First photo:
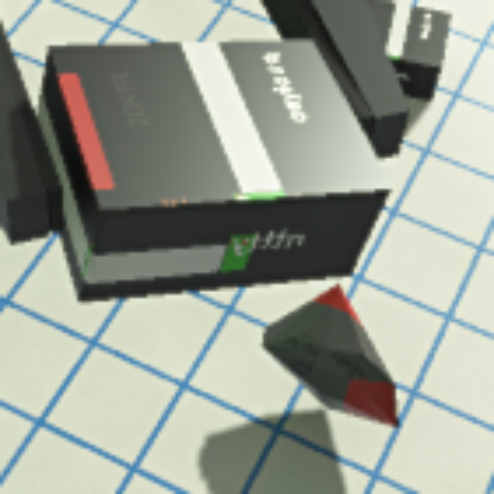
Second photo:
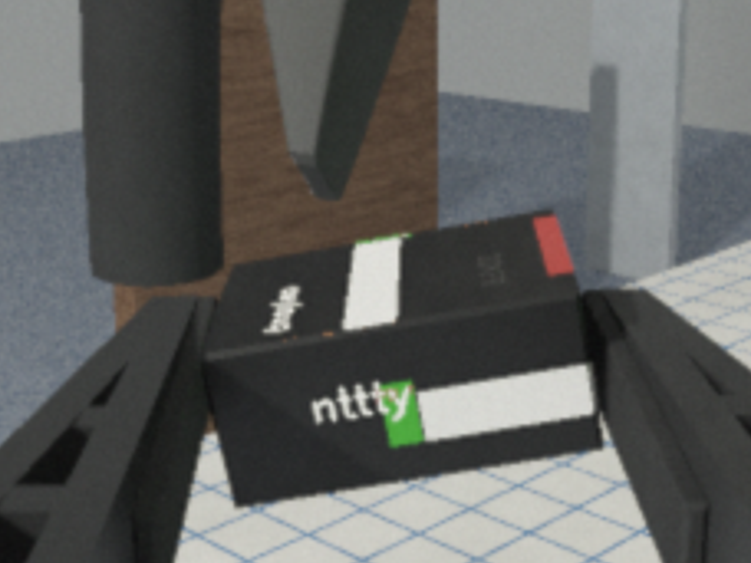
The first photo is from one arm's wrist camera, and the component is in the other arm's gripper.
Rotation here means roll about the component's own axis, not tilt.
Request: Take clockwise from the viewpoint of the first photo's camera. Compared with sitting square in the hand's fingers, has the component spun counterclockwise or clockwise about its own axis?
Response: Clockwise
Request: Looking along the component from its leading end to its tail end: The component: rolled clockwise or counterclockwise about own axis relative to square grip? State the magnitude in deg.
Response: Clockwise, 10.3°
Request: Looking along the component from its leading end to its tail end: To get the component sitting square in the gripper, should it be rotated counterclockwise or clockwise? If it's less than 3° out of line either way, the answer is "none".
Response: Counterclockwise
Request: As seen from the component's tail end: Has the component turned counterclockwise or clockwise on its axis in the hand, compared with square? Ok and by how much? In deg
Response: Counterclockwise, 10.3°
